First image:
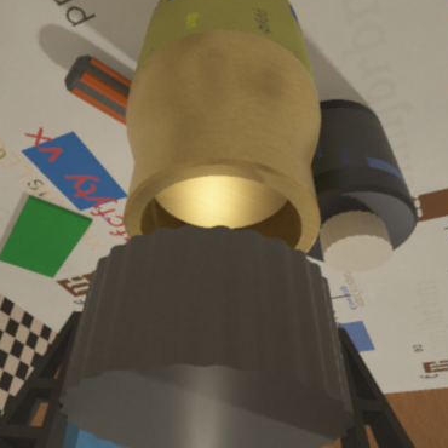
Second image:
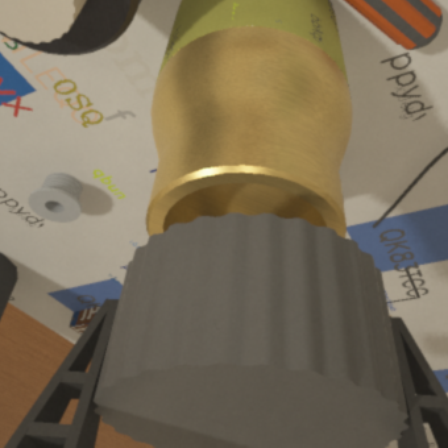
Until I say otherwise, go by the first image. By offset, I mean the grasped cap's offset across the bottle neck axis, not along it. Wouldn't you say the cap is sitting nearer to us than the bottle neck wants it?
No

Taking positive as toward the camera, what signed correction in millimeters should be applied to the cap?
+4 mm

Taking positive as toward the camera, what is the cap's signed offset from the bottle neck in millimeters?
-4 mm

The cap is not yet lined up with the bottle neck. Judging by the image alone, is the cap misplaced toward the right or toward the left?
Toward the left

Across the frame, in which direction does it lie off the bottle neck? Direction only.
left
